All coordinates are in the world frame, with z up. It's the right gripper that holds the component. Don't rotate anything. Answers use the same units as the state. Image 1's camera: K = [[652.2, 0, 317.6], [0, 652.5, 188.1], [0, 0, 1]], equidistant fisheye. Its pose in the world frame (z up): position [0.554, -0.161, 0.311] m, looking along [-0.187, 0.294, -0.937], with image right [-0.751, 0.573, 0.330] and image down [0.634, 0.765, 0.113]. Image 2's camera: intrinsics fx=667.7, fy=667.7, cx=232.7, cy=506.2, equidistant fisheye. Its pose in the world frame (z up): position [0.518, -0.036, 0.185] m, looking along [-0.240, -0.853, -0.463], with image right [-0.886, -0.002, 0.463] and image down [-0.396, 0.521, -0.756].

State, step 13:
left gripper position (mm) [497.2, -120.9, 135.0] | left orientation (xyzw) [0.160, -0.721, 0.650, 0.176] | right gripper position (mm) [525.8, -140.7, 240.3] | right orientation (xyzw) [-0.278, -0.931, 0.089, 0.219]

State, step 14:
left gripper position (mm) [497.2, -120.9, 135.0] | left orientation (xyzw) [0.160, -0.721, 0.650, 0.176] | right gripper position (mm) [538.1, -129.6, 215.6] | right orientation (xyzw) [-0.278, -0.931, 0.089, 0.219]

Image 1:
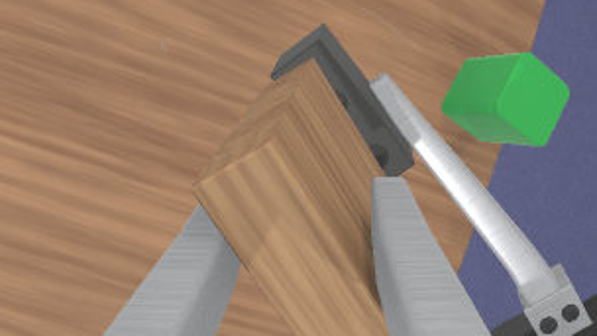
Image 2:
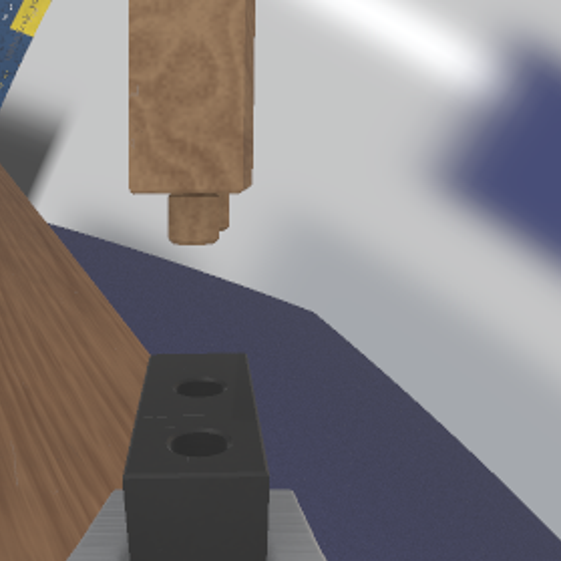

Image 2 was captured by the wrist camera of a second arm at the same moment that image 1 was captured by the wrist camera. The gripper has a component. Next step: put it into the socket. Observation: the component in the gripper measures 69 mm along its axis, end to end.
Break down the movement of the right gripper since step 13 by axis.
[12.3, 11.1, -24.7]
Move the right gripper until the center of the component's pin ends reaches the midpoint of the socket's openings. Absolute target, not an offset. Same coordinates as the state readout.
[528.1, -120.4, 196.1]
